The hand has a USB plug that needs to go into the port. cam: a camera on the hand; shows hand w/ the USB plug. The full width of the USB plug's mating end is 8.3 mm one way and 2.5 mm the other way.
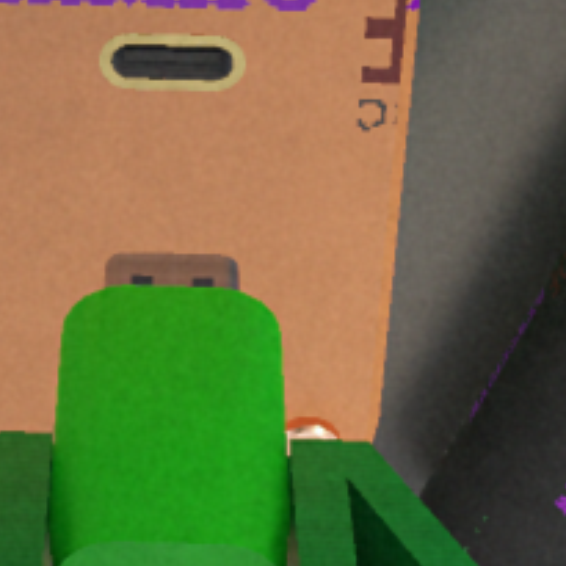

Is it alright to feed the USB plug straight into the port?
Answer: Yes. It's lined up and straight, so slide it straight in.
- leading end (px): (172, 268)
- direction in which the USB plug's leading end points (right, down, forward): [0.01, -0.61, 0.79]
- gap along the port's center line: 25.7 mm
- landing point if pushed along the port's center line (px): (172, 61)
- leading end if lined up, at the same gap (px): (171, 269)
